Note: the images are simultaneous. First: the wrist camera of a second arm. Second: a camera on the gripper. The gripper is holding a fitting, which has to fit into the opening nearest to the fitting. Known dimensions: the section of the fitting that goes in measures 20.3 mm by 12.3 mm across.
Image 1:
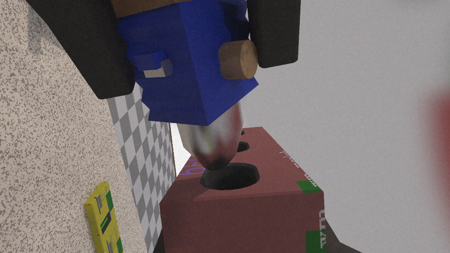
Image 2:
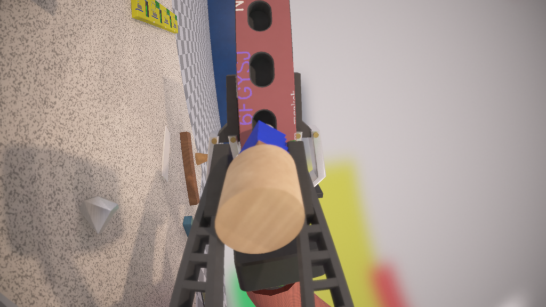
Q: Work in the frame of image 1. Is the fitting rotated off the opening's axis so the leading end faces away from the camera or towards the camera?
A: away
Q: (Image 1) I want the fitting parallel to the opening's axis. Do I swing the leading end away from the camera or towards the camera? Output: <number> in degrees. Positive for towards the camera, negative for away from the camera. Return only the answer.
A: +17.7
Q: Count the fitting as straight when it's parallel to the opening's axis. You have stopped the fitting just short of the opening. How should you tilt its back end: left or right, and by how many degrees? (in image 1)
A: Right, 6.2°
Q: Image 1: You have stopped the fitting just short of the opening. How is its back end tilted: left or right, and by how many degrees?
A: Left, 6.2°
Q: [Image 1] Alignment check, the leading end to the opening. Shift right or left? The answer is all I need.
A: right
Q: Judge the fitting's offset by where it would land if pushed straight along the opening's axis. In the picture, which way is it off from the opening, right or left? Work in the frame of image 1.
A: left
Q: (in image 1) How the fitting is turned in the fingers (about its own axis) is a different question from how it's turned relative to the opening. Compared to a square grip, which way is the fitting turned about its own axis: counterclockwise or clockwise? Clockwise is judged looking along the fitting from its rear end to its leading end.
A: clockwise
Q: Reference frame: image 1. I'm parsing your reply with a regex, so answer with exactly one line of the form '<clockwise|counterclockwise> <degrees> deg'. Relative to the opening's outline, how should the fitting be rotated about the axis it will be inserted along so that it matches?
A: counterclockwise 32.0 deg
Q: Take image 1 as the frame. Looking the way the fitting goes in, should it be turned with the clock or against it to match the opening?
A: Against it
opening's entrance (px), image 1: (229, 174)
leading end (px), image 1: (220, 158)
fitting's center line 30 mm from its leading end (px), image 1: (196, 52)
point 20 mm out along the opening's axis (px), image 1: (223, 107)
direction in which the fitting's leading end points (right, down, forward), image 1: [0.19, 0.89, 0.41]
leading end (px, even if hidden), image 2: (262, 132)
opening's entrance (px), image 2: (264, 127)
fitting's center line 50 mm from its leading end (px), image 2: (260, 178)
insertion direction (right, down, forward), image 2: [-0.11, -0.20, 0.97]
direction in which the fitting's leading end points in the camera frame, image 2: [-0.03, -0.50, 0.87]
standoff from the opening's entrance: 5.6 mm
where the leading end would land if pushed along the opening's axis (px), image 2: (261, 131)
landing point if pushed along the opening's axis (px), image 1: (222, 177)
